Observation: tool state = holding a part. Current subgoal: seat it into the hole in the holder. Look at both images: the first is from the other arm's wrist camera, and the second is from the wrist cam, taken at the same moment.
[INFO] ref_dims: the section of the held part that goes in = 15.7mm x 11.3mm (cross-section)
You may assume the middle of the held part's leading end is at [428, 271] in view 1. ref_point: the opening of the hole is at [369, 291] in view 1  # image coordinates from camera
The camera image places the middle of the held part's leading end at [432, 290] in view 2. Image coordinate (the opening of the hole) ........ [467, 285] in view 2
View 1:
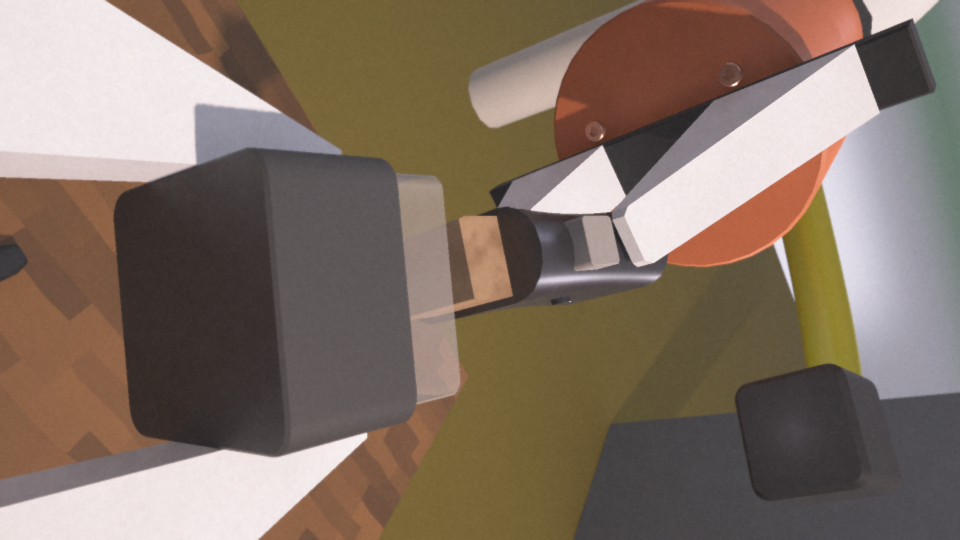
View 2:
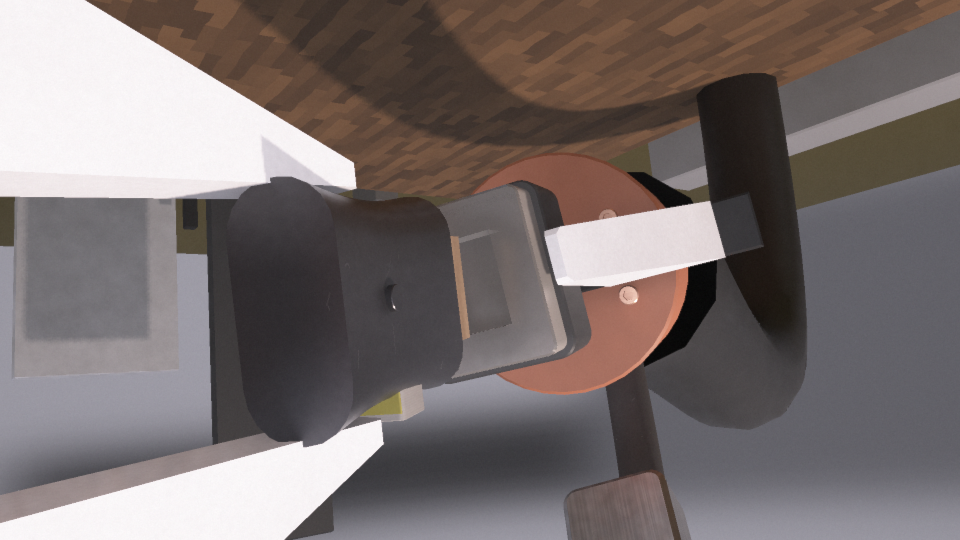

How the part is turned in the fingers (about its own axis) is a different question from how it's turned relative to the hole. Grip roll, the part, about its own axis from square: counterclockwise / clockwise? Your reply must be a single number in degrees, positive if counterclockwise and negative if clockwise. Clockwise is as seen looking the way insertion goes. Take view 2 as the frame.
0

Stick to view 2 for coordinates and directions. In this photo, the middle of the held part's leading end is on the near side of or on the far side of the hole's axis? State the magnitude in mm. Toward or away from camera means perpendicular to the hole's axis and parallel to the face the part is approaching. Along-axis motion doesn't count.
far side, 2.1 mm

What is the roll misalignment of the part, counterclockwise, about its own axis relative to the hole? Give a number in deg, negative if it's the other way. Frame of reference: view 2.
-8

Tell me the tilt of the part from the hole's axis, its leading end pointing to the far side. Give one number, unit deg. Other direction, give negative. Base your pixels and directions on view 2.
0

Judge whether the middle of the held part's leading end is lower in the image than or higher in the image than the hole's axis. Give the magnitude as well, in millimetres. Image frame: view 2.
lower, 0.3 mm

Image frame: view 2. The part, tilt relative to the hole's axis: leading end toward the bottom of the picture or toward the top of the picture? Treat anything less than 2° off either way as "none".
none

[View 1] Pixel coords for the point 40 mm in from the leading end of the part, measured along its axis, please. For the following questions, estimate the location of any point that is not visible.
[594, 259]

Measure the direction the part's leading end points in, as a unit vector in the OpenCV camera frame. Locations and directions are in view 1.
[-0.68, 0.05, -0.73]

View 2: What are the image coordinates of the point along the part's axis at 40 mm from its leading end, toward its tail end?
[291, 311]

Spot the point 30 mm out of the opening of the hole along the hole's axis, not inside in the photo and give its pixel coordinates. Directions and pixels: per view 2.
[391, 292]

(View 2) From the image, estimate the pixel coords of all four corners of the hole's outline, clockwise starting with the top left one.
[425, 248], [488, 229], [512, 324], [447, 340]

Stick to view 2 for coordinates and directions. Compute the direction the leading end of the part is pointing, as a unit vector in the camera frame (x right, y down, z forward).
[0.32, -0.03, 0.95]

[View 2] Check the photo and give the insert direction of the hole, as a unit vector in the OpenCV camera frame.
[0.32, -0.01, 0.95]

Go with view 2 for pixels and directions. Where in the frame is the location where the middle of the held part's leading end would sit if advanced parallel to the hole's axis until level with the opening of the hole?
[456, 288]

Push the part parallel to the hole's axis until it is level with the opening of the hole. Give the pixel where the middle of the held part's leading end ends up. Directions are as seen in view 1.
[367, 275]
